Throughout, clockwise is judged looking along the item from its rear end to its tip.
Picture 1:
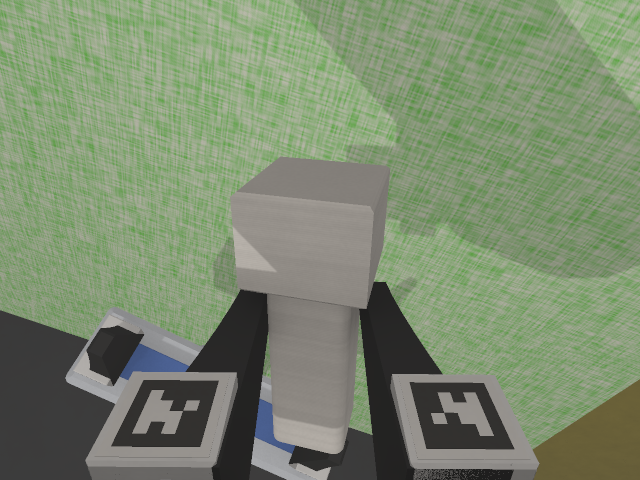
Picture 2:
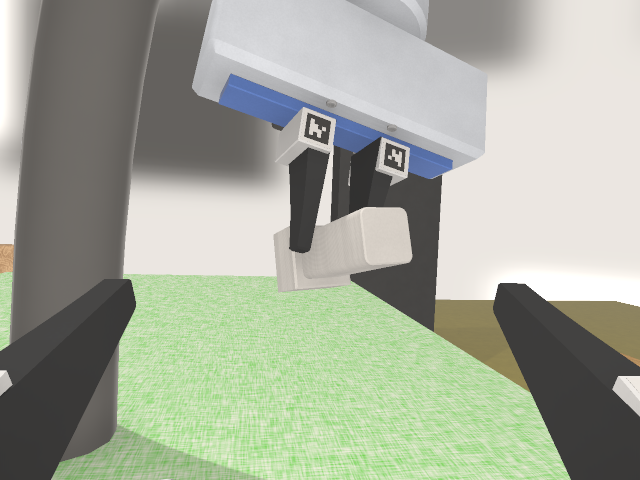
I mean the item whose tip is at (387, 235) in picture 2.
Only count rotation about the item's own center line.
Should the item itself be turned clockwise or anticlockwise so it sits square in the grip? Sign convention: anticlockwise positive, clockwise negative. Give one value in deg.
+14.6
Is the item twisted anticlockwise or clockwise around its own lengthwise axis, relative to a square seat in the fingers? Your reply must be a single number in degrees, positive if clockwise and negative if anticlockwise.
+14.6
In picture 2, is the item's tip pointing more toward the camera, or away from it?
toward
